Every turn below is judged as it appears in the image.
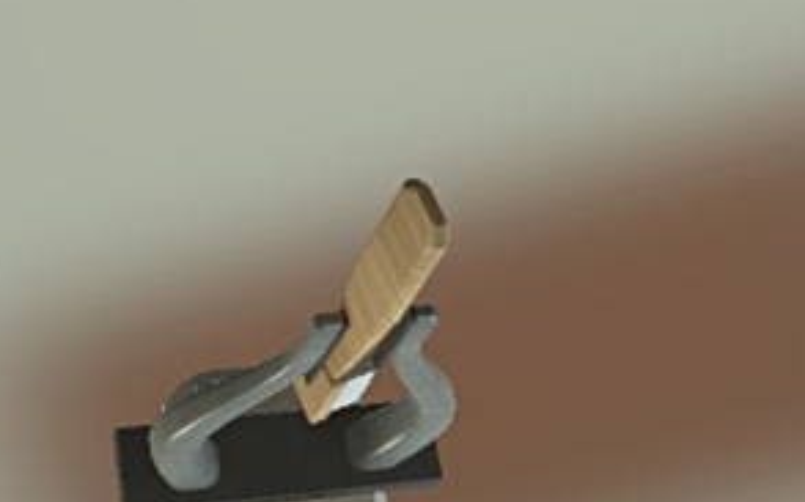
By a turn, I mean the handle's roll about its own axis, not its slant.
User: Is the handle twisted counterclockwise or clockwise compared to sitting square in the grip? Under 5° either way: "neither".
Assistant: Counterclockwise
